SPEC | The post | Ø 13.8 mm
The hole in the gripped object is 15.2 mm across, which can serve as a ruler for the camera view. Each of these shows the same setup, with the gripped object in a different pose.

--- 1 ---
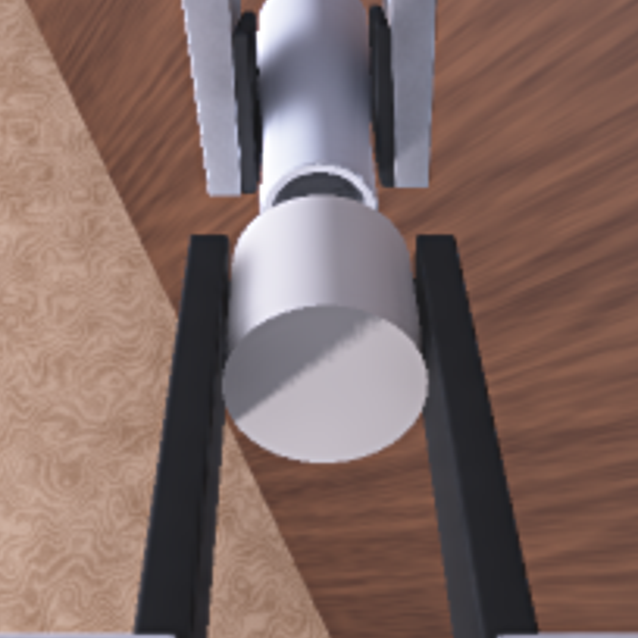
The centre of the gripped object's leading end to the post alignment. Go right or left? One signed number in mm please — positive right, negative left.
0.0
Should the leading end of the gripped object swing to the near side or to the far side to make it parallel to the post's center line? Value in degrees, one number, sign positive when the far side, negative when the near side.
0
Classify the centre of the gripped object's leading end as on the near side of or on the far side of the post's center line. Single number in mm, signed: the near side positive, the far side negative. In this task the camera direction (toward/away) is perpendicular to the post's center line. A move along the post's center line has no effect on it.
0.0
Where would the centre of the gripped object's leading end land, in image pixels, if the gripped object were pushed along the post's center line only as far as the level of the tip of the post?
(319,213)
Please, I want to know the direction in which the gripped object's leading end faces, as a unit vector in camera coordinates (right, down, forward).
[0.00, -0.46, 0.89]
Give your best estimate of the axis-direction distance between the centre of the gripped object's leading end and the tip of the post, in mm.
10.8 mm

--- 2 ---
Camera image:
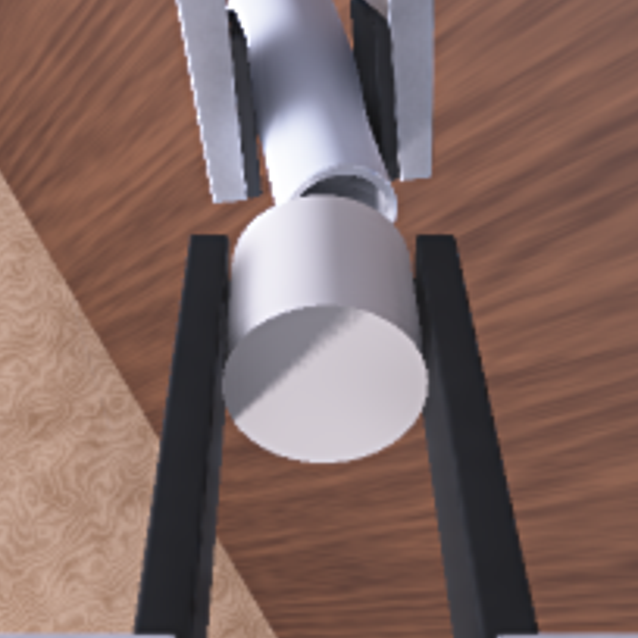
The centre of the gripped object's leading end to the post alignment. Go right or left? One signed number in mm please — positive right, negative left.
3.6
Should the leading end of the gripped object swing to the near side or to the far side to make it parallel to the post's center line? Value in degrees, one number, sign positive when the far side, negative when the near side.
-4
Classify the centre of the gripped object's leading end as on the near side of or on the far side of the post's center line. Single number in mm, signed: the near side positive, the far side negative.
0.9
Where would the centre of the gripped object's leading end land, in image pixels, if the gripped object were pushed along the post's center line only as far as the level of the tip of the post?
(307,217)
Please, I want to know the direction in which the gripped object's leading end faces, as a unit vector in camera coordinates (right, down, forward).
[0.00, -0.46, 0.89]
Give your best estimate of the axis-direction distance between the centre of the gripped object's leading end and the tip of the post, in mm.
9.5 mm

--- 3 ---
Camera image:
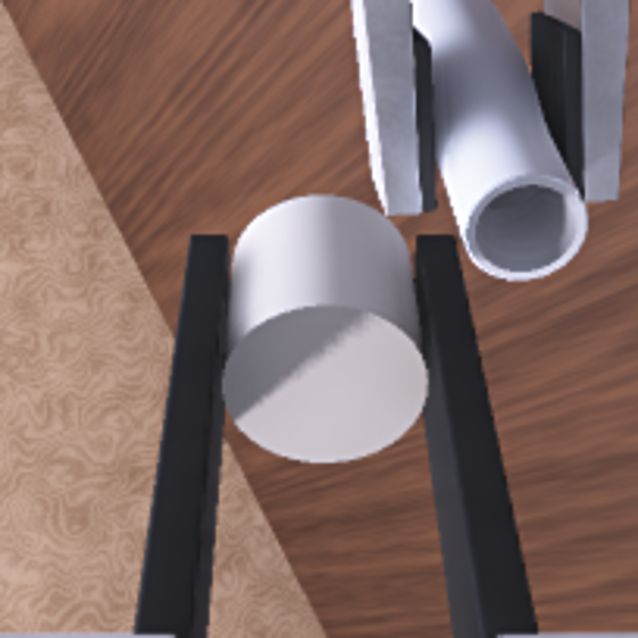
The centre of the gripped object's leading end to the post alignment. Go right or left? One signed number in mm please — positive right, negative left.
22.7
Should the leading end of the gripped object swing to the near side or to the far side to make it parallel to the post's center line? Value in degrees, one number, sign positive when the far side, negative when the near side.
1
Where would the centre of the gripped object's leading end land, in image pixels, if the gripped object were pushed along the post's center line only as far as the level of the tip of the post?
(320,259)
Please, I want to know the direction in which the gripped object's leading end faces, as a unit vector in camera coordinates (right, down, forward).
[0.00, -0.46, 0.89]
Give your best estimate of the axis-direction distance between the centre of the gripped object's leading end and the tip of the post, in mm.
1.7 mm

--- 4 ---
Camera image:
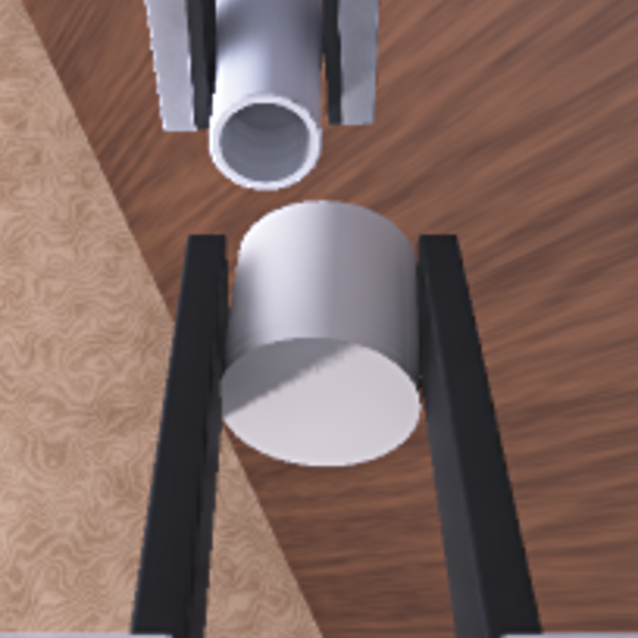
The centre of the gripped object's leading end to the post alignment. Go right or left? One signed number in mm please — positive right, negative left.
-7.2
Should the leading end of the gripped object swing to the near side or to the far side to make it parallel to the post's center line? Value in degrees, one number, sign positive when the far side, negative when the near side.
9
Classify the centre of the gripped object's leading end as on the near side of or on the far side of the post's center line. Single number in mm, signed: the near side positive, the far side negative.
-3.7
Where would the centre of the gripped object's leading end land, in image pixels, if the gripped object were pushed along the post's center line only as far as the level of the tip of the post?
(323,168)
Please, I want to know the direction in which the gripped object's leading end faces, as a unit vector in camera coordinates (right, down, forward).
[0.07, -0.60, 0.80]
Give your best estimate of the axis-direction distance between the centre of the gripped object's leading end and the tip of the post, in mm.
19.8 mm

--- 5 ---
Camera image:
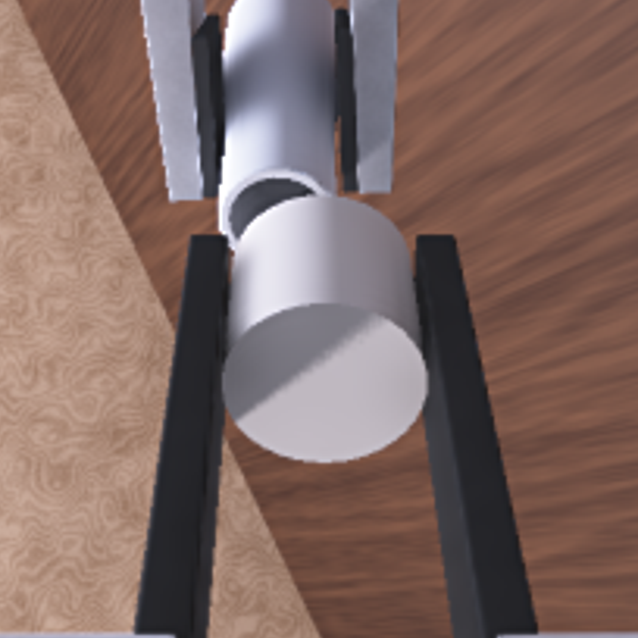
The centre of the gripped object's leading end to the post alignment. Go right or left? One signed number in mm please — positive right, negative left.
-4.9
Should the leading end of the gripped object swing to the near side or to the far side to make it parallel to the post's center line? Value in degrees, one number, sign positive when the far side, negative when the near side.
-1
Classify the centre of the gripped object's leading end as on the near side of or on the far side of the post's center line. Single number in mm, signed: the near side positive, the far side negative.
-0.4
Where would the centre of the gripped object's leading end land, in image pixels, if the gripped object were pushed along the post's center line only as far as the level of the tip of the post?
(320,222)
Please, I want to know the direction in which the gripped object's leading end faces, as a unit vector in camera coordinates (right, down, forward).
[0.01, -0.45, 0.89]
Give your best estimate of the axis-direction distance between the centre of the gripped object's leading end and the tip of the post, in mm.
9.0 mm

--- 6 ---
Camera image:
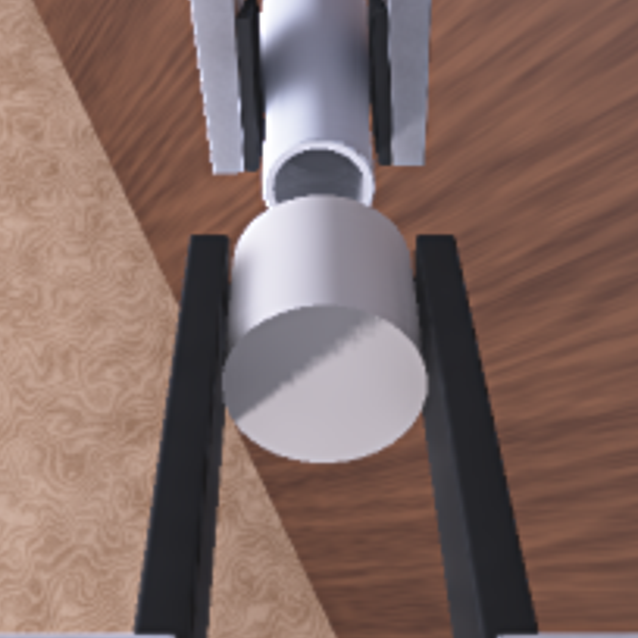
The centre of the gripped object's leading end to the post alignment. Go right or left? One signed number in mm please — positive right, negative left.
-0.1
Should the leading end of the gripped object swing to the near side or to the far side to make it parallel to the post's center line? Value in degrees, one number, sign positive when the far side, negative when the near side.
0
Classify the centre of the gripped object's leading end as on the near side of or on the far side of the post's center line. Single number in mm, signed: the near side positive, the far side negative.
0.6
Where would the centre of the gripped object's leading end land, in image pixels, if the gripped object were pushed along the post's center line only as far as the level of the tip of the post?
(319,184)
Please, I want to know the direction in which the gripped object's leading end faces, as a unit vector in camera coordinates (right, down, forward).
[0.01, -0.46, 0.89]
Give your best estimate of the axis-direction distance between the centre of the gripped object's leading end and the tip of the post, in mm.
17.1 mm
